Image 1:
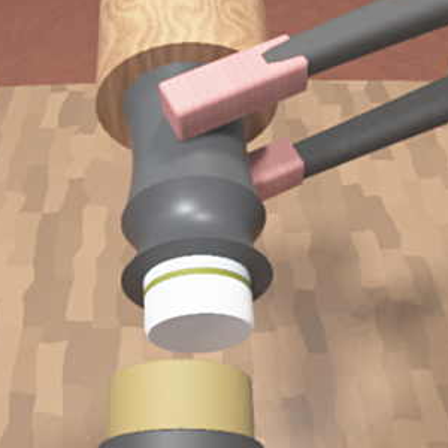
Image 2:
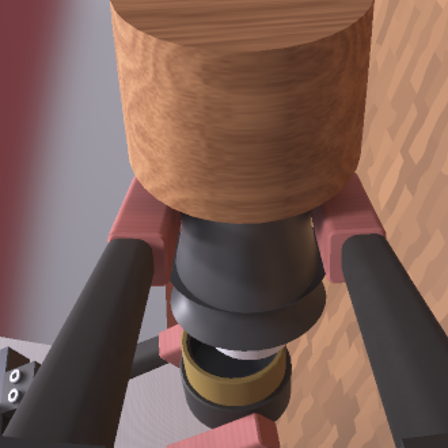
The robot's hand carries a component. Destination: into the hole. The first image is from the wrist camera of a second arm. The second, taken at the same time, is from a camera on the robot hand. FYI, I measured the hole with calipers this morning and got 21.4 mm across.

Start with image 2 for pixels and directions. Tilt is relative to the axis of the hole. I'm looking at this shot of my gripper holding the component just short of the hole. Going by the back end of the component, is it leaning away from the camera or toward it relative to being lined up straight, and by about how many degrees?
Away from the camera, 2°

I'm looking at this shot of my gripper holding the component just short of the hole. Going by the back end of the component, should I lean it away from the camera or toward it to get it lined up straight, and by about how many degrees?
Toward the camera, 2°

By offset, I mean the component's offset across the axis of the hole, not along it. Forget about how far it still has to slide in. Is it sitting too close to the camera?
Yes

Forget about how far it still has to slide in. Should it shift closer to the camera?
No

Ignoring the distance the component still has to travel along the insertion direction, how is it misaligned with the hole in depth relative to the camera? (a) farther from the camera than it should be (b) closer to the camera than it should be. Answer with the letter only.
b

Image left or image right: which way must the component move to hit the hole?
Image left
